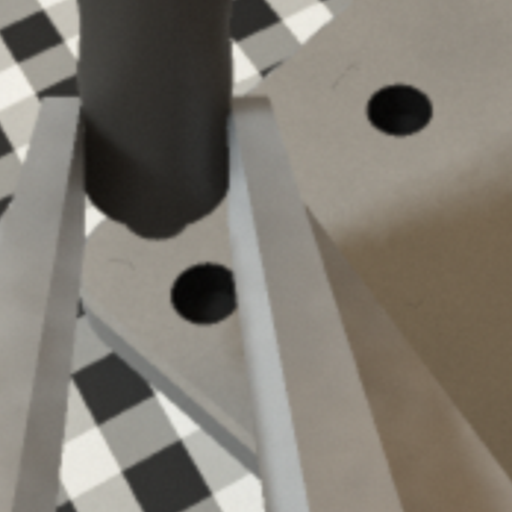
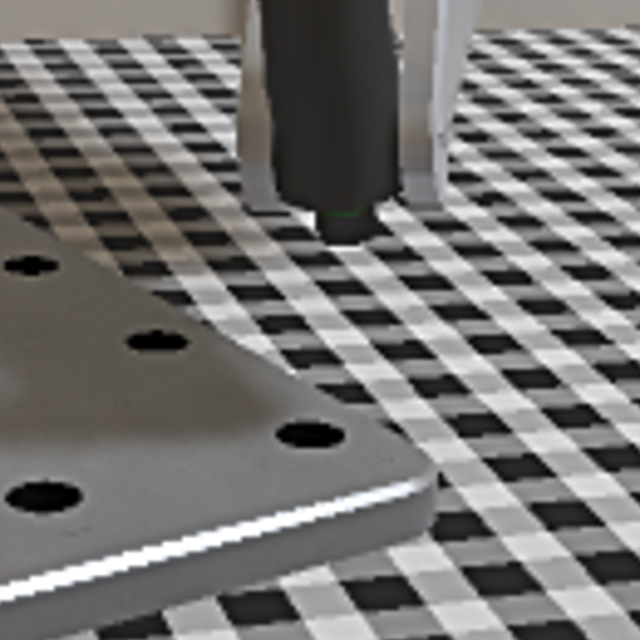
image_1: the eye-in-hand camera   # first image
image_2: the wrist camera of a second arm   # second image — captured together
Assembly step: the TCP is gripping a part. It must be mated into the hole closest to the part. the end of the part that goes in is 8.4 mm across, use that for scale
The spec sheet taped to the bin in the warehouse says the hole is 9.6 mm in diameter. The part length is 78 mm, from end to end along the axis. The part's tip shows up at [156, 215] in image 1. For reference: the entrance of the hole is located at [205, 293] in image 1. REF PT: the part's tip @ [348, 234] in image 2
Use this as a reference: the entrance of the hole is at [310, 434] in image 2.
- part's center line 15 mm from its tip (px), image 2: [337, 129]

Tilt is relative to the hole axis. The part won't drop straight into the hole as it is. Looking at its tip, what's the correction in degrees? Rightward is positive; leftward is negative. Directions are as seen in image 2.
-8°

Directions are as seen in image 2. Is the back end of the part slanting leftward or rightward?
It slants leftward.
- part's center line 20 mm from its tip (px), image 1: [155, 91]

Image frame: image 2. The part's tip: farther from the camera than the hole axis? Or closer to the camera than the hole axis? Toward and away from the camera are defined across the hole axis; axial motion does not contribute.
farther

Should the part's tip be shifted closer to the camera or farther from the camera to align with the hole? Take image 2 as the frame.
closer
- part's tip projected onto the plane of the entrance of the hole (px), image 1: [184, 335]
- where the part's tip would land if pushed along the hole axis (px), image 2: [339, 420]
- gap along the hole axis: 26.9 mm
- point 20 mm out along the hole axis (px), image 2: [316, 295]

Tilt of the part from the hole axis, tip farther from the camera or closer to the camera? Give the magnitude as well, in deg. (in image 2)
6° farther

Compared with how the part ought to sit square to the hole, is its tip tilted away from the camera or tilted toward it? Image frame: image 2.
Away from the camera
